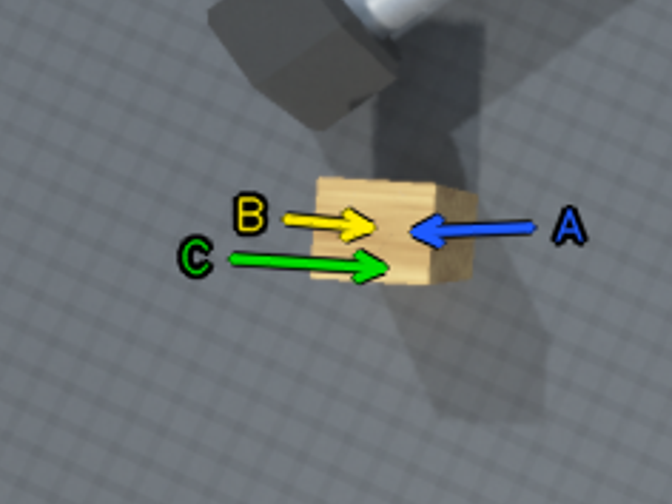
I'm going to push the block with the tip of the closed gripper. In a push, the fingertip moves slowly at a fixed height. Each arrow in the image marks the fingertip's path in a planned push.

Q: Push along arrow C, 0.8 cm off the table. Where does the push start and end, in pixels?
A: From [233, 259] to [381, 268]

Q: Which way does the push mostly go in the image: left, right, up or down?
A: right

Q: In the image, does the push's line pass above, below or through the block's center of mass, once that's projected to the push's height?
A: Below it

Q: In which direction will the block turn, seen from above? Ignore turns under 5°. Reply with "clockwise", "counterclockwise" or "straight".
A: counterclockwise
